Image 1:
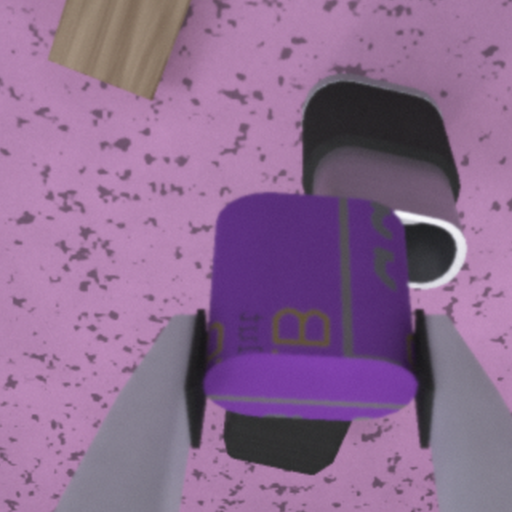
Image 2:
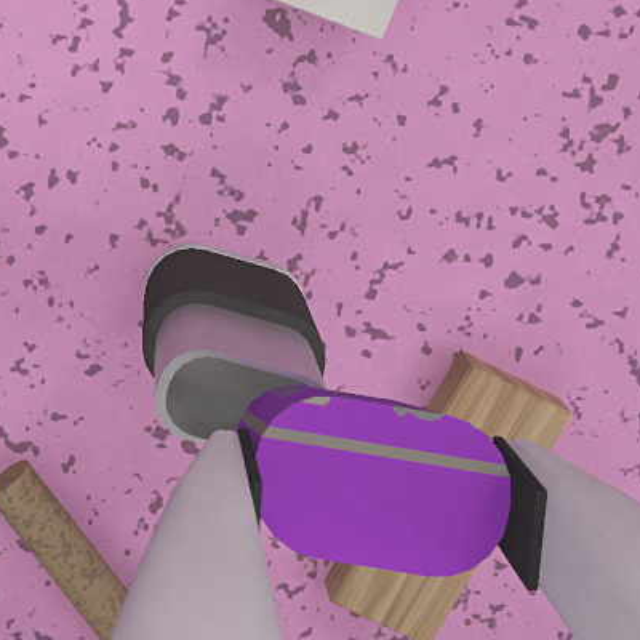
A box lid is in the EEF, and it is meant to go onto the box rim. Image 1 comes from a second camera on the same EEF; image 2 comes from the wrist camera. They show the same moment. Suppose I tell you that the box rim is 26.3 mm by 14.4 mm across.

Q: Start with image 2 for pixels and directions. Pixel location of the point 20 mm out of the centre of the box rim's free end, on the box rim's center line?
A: (256, 471)
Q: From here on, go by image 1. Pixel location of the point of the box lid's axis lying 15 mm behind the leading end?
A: (310, 307)
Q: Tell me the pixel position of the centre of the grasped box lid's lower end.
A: (309, 230)
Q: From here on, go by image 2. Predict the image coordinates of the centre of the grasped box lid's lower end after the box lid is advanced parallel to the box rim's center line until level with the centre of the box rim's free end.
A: (335, 447)
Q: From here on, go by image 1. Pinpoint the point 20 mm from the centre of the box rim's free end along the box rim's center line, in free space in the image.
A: (400, 319)
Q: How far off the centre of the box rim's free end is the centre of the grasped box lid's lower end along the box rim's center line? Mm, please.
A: 4 mm
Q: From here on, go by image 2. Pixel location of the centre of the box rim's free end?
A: (244, 408)
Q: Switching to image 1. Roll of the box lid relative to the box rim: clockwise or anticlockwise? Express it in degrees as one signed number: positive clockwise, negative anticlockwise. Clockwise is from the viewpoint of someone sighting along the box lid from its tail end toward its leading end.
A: -7
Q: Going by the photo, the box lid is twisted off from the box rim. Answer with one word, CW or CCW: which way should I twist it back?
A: CW
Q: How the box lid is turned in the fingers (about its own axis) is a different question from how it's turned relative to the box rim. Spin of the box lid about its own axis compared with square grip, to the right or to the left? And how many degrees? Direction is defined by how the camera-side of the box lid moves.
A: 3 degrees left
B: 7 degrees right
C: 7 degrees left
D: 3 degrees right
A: B
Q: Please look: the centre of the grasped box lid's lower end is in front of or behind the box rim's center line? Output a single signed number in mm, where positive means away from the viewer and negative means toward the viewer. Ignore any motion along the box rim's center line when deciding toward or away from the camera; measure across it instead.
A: -7
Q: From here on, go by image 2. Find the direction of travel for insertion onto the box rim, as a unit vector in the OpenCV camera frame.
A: [-0.01, -0.21, 0.98]
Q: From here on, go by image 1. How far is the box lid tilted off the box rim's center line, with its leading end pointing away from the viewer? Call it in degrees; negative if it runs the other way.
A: -20
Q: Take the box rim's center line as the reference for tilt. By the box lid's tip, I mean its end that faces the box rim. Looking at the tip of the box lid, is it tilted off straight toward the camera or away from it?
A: Toward
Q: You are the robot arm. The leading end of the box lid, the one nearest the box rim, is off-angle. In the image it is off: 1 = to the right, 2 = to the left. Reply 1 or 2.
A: 1
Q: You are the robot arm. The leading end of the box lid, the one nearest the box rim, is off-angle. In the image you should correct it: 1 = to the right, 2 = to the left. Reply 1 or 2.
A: 2
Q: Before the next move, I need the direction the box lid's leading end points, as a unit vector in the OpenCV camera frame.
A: [-0.01, -0.79, 0.62]
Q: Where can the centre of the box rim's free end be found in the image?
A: (390, 247)
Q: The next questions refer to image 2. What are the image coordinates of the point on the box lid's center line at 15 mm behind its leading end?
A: (359, 471)
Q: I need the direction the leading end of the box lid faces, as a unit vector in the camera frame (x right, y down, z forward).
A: [-0.02, 0.13, 0.99]
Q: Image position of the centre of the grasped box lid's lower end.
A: (338, 458)
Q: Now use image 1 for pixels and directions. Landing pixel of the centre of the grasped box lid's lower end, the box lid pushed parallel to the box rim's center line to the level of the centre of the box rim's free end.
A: (309, 219)
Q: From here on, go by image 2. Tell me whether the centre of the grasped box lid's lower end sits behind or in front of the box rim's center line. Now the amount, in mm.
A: 10 mm behind
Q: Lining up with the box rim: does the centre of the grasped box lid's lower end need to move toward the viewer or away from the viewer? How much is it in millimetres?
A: 10 mm toward
